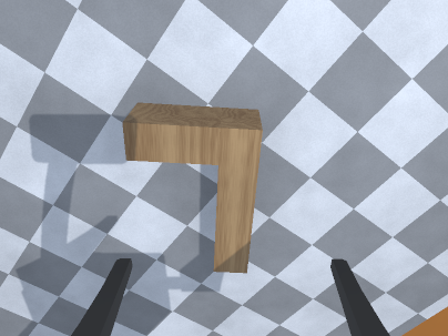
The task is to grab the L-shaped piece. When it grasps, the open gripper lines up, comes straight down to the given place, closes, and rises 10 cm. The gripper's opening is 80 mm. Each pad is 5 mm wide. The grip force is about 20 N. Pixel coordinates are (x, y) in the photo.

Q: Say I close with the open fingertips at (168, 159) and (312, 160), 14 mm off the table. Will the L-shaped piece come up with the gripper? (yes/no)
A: yes
